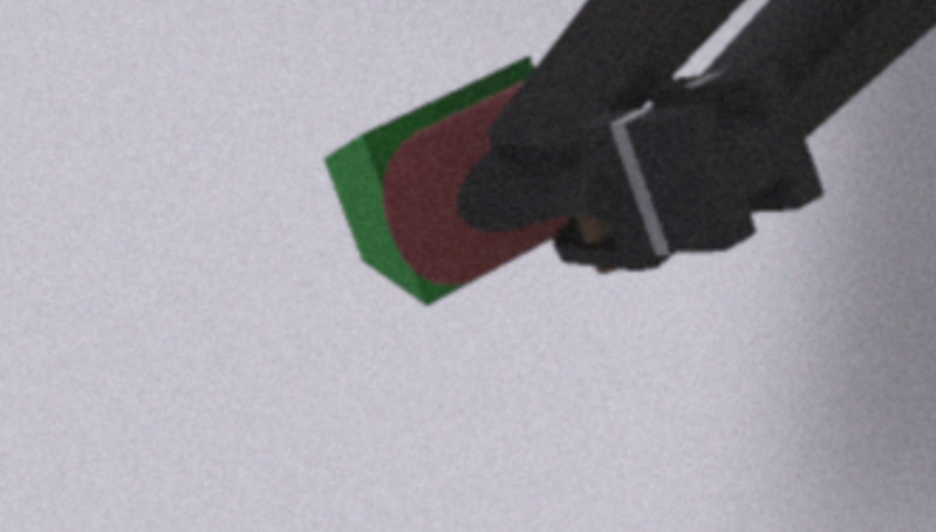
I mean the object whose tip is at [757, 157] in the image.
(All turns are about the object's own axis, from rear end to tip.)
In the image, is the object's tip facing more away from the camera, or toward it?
toward
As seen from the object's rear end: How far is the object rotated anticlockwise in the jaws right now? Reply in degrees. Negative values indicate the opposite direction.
18
